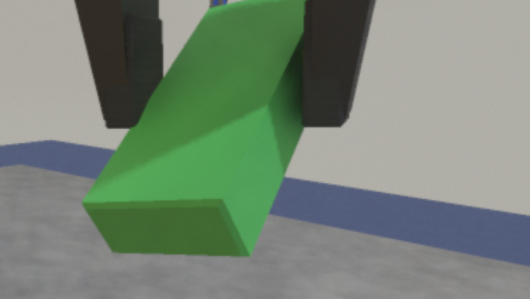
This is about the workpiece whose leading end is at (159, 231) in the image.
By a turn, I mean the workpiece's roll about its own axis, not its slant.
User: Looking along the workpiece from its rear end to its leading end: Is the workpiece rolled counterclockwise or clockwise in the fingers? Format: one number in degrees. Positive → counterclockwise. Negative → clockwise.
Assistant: -13
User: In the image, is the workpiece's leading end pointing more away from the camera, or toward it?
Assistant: Toward
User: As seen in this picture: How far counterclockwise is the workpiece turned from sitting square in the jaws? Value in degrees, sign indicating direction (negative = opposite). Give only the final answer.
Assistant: 13
